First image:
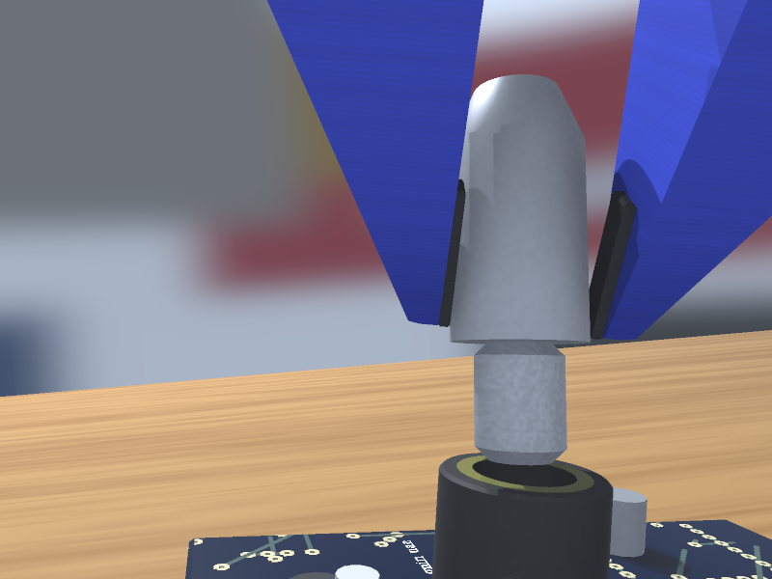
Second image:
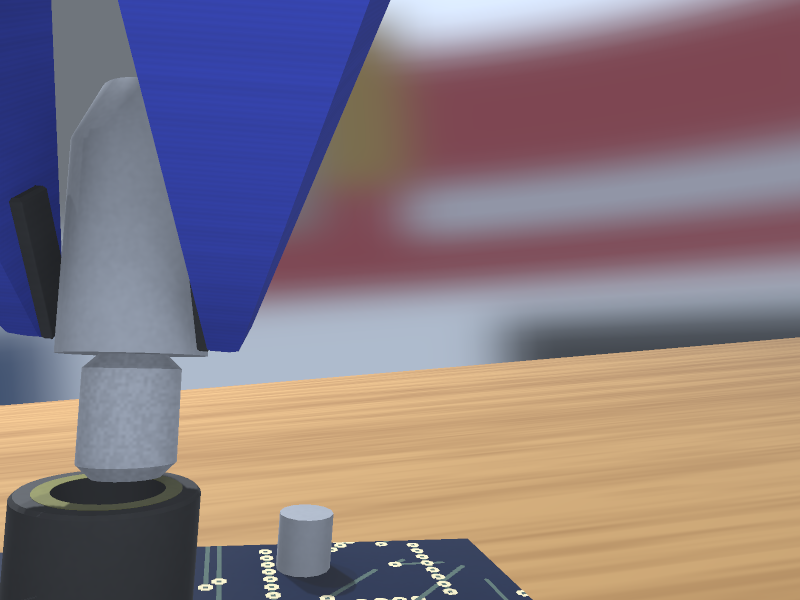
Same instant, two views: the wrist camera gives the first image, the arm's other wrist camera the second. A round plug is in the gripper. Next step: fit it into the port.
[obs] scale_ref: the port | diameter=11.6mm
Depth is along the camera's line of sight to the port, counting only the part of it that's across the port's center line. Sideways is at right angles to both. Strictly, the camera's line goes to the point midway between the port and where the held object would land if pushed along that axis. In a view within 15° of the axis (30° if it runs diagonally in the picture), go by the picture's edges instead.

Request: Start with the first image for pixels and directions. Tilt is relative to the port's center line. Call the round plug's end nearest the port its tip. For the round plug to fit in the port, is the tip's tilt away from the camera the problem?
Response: No
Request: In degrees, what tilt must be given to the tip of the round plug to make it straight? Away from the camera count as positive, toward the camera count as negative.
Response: +4°
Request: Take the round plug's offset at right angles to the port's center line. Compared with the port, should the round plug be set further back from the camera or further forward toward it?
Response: Further forward
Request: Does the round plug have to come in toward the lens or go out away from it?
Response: in
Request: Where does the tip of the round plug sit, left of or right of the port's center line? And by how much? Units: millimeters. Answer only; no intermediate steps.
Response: 0 mm
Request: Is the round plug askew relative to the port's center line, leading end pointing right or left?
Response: right
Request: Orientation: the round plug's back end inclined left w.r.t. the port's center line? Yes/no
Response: yes
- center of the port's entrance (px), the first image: (523, 472)
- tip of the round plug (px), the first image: (520, 460)
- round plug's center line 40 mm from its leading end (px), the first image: (516, 136)
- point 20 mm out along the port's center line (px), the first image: (534, 296)
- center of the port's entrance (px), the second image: (109, 489)
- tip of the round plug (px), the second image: (126, 476)
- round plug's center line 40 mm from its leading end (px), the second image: (147, 141)
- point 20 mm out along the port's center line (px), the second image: (124, 307)
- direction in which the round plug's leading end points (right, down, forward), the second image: [-0.01, 0.99, -0.12]
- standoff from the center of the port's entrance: 1 mm
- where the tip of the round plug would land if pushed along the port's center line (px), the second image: (125, 481)
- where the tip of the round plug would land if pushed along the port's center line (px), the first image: (519, 464)
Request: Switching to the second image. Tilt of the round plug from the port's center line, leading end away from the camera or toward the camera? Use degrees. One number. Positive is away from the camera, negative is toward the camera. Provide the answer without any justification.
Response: -6
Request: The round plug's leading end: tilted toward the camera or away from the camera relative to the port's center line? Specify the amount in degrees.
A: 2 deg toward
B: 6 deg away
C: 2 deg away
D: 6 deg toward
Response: D
